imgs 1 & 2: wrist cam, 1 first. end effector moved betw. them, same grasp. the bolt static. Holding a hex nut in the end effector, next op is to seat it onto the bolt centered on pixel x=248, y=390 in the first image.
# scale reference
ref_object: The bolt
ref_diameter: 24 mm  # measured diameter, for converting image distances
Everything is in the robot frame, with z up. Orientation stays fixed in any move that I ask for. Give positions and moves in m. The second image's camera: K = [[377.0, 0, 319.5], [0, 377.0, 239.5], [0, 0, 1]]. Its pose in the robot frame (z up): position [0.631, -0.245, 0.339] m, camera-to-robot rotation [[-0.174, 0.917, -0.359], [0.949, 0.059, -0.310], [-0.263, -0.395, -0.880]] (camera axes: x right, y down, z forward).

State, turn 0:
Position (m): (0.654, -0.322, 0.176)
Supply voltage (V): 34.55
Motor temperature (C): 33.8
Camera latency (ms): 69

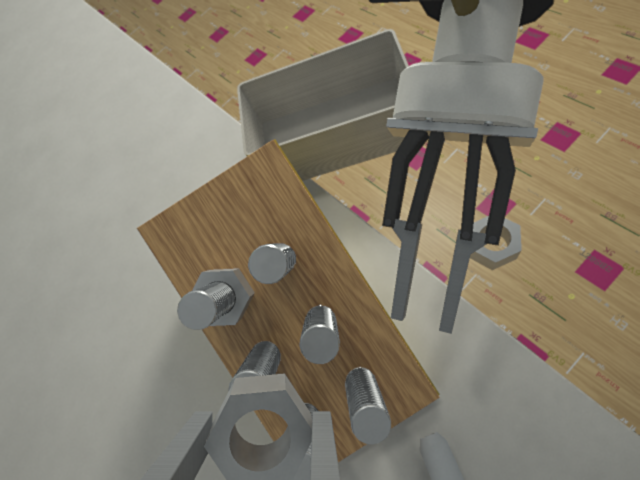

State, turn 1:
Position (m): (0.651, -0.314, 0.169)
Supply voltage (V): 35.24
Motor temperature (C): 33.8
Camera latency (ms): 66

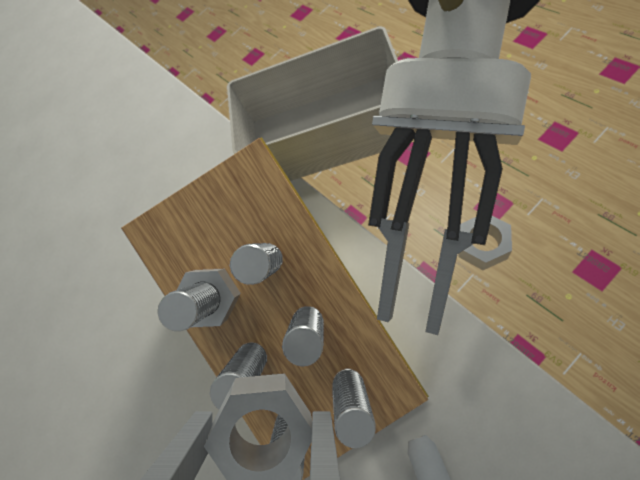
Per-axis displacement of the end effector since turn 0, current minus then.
(-0.003, 0.008, -0.007)
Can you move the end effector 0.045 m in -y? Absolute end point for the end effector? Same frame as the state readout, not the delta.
(0.651, -0.359, 0.169)
